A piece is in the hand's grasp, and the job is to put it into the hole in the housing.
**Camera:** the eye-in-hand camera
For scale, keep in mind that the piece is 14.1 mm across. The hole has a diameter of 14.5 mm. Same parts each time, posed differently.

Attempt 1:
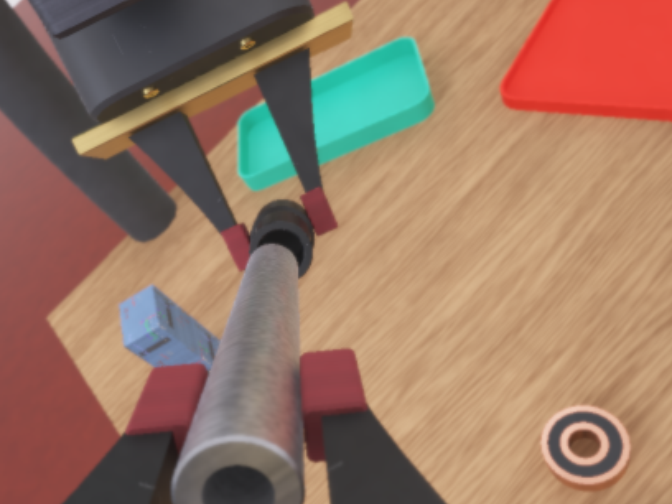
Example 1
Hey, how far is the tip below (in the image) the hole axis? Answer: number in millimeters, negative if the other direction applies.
0.1
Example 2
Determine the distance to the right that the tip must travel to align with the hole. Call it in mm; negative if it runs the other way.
1.9
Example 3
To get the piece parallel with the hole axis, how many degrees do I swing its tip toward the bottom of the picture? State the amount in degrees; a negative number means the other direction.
0
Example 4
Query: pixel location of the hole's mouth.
(281, 253)
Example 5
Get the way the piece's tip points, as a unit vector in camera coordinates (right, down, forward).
[-0.05, -0.35, 0.94]

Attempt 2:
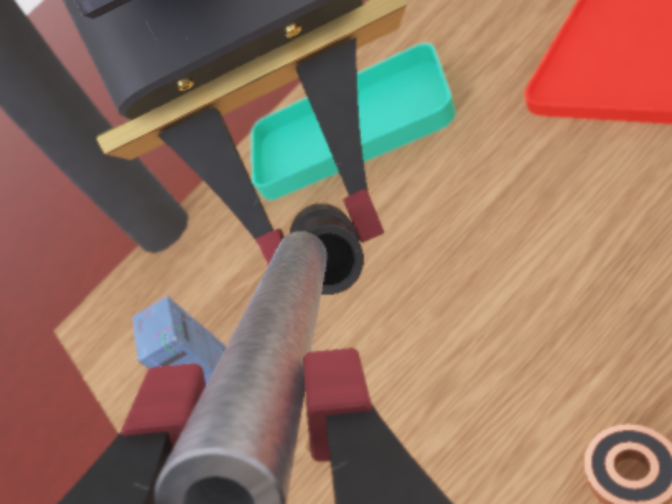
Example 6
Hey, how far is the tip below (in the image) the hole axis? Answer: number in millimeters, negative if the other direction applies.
-1.8
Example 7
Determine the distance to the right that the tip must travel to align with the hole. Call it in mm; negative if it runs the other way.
7.7
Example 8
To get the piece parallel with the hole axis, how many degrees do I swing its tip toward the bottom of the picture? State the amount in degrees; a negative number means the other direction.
4
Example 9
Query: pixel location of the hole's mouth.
(328, 260)
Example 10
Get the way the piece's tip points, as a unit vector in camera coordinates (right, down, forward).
[0.04, -0.39, 0.92]

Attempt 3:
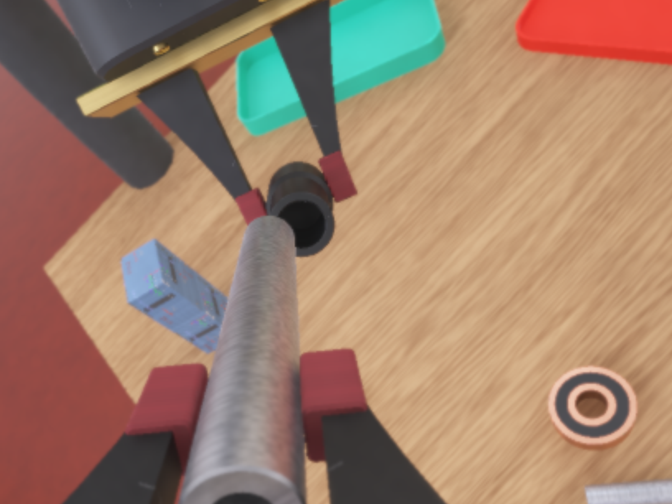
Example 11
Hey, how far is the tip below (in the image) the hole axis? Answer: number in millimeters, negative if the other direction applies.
-0.5
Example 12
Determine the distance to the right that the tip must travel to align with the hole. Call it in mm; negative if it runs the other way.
9.3
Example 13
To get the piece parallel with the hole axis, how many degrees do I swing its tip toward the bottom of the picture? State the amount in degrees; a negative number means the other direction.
0
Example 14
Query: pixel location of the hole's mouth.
(301, 225)
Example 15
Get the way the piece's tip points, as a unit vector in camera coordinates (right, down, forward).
[-0.06, -0.44, 0.89]

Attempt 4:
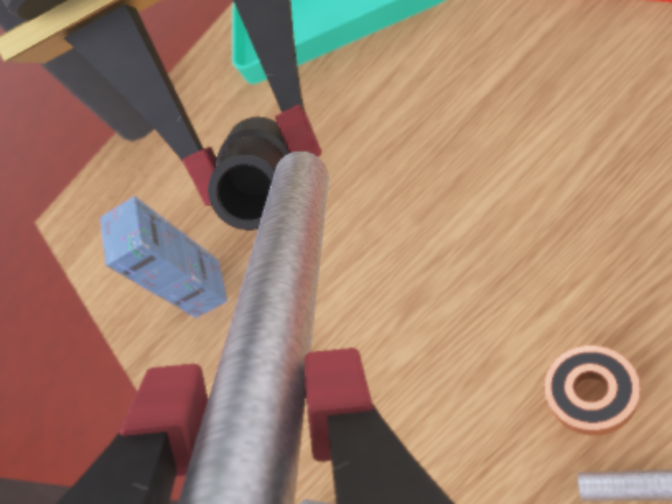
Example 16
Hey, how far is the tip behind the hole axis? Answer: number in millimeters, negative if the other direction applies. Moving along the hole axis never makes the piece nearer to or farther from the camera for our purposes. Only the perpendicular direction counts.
-7.7
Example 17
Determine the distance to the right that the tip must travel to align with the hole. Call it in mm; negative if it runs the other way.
-13.2
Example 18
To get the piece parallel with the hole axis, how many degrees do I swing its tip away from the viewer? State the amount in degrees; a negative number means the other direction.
9
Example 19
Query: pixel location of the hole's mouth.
(246, 194)
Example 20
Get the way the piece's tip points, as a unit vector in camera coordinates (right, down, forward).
[0.05, -0.64, 0.77]
